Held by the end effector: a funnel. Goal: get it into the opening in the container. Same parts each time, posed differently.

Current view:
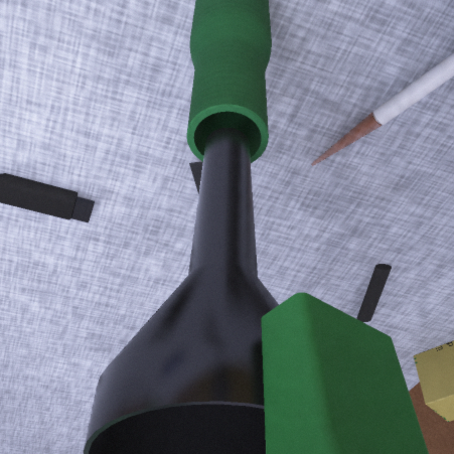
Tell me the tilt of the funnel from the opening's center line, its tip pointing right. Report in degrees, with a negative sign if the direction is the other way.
0
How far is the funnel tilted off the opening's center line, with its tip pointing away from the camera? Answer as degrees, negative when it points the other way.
0
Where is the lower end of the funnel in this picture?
[227, 145]

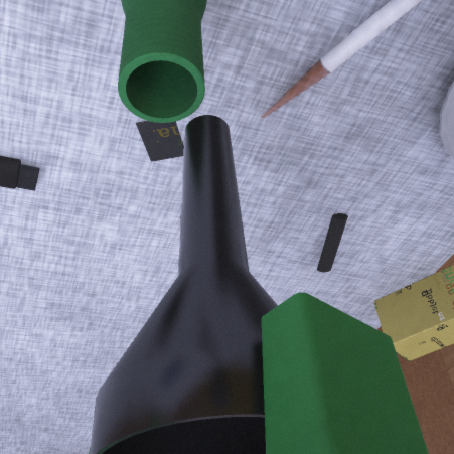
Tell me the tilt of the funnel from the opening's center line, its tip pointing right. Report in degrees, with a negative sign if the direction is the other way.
1
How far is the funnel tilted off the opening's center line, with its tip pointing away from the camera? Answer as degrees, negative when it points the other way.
0
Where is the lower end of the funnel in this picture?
[207, 132]

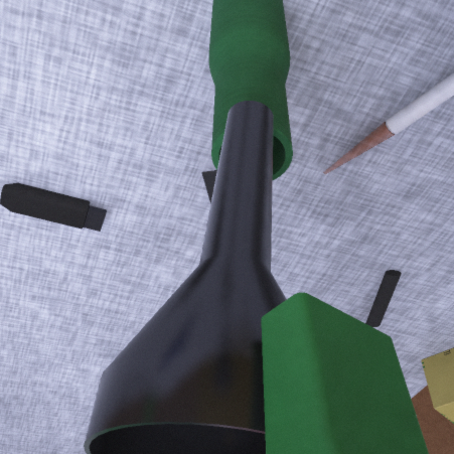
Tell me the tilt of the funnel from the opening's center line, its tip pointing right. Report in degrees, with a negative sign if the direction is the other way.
5
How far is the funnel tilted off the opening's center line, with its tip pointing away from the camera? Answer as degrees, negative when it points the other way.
-7
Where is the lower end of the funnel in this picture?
[250, 117]

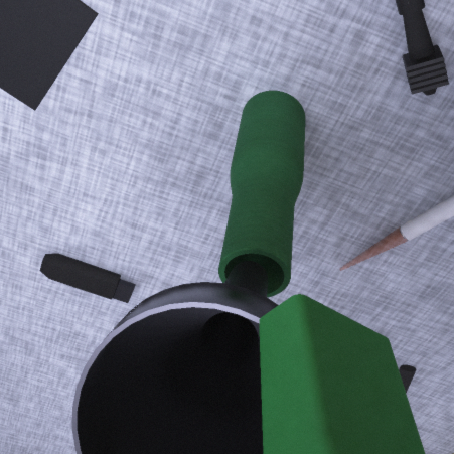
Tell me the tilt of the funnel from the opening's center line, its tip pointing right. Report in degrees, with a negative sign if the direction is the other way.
3
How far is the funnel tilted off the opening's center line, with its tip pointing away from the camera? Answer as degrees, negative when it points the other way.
30
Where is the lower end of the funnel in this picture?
[248, 279]

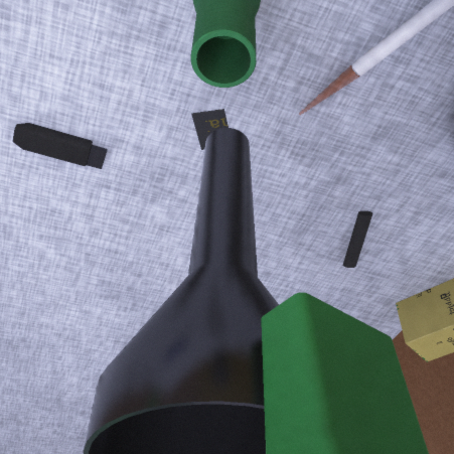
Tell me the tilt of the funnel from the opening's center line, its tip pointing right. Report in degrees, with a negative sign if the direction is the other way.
0
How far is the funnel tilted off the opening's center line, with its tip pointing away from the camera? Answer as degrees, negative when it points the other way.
0
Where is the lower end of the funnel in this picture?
[227, 145]

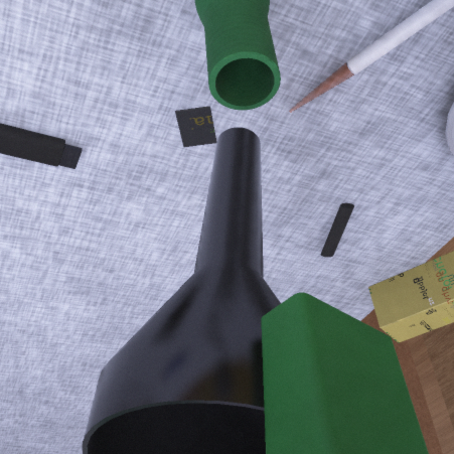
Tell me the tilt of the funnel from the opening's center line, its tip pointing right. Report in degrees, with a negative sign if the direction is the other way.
7
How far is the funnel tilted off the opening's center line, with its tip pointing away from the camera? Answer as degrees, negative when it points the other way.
5
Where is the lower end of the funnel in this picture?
[238, 144]

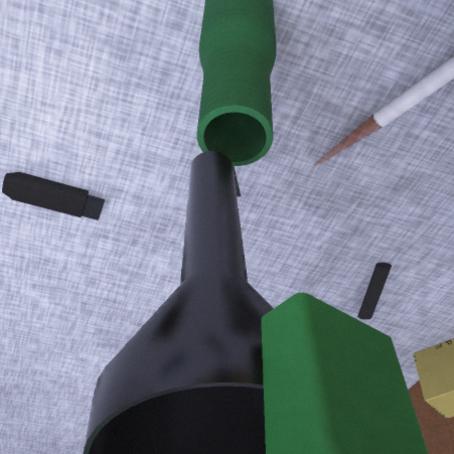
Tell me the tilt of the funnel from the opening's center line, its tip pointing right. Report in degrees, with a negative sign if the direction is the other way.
-3
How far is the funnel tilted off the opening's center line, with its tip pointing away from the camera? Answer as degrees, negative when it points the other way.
6
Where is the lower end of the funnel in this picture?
[211, 168]

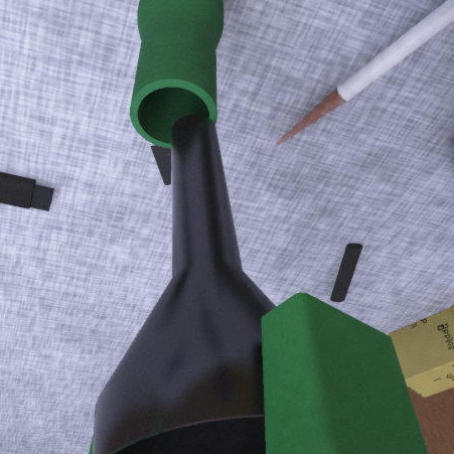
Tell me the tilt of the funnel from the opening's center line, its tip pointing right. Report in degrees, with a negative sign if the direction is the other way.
-5
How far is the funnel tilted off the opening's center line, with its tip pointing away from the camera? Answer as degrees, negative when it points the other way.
-2
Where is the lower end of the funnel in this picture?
[193, 131]
